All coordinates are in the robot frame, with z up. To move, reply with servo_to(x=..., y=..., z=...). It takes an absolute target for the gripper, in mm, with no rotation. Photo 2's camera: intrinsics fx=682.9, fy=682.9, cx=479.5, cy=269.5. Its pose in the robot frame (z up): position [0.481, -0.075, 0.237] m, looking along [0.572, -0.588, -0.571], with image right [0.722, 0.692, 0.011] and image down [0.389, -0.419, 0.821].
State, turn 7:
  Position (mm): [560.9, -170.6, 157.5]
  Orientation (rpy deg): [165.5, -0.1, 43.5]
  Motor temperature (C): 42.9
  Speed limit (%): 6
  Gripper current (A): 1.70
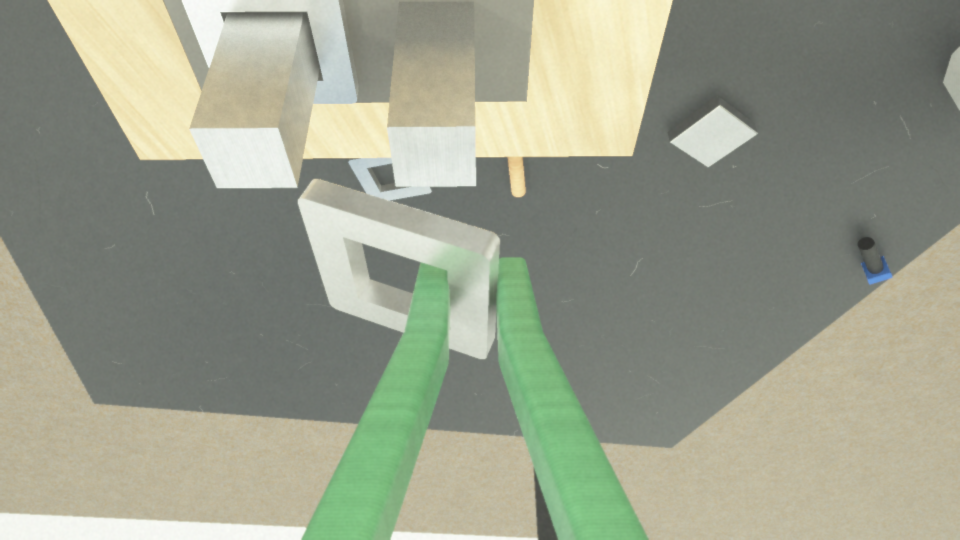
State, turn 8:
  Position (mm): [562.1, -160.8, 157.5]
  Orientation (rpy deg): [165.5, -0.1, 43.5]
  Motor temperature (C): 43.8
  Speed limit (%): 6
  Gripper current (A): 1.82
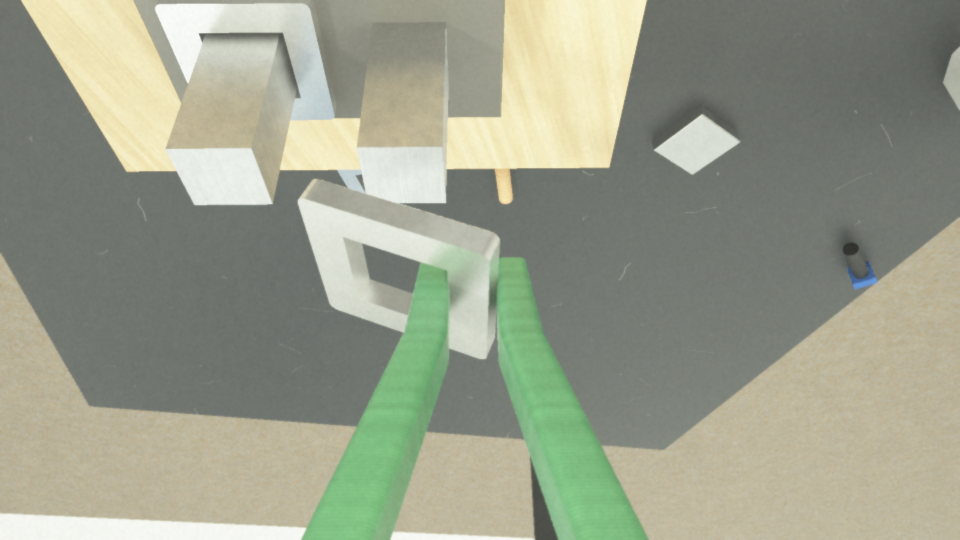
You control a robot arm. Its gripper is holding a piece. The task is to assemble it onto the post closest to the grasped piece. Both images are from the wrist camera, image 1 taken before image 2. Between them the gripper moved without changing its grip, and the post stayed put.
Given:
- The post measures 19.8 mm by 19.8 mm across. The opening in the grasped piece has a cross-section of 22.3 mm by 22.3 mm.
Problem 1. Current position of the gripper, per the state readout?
[562.1, -160.8, 157.5]
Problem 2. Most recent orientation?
[165.5, -0.1, 43.5]
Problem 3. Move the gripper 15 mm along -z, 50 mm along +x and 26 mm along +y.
servo_to(x=612.1, y=-134.8, z=142.5)
